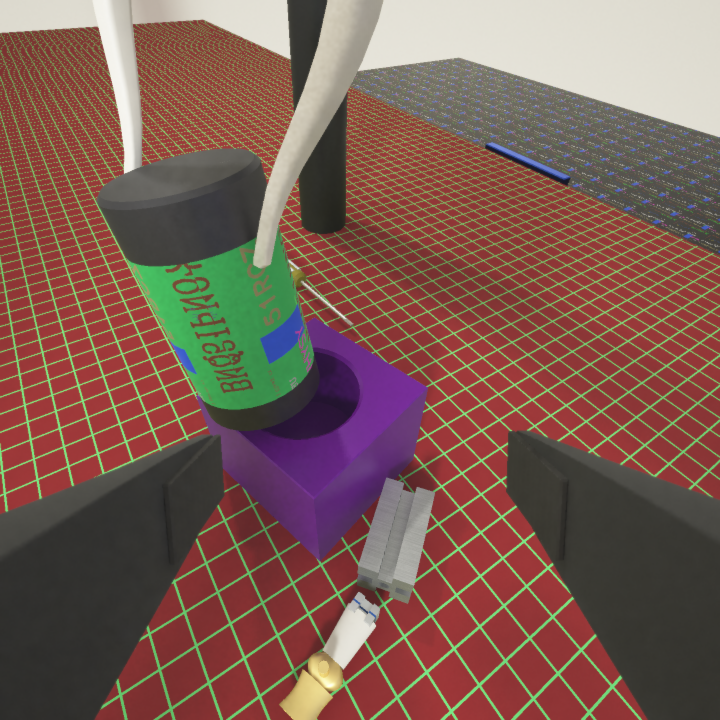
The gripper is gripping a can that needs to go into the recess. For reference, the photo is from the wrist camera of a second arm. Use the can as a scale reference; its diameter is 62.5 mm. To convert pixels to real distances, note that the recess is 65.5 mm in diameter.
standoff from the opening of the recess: 7.3 mm
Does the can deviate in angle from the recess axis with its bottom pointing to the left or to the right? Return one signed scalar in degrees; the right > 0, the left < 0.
+8
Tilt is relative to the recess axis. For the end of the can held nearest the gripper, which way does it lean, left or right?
left
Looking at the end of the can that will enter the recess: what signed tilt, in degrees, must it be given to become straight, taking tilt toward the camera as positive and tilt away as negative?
-8°
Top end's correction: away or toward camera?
toward
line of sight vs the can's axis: 51 deg
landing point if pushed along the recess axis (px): [266, 398]
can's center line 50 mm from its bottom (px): [234, 313]
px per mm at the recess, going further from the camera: 1.3
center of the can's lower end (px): [264, 389]
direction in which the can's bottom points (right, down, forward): [0.15, 0.76, 0.63]
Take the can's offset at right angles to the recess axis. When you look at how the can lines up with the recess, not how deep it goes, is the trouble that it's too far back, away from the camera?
No
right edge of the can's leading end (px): [316, 375]
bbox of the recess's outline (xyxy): [244, 349, 359, 436]
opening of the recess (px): [302, 388]
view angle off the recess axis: 41 deg
